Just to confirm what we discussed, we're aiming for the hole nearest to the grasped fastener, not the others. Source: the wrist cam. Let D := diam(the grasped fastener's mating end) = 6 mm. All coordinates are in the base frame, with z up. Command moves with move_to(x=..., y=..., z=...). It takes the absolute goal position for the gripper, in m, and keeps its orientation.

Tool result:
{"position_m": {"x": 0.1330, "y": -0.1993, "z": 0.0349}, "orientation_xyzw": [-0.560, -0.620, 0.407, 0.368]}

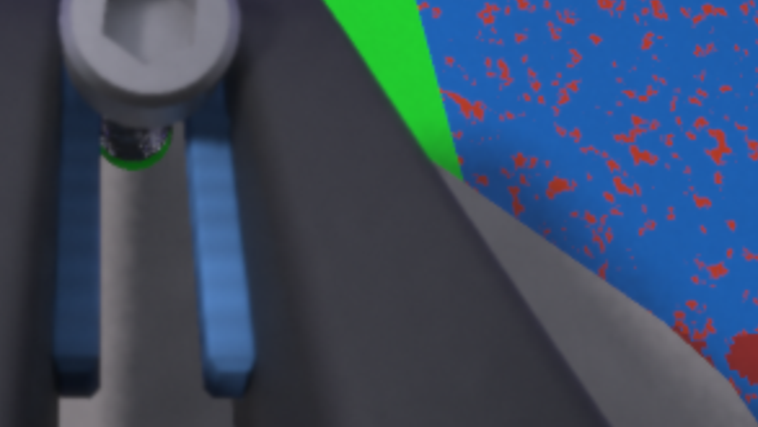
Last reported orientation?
[-0.560, -0.620, 0.407, 0.368]
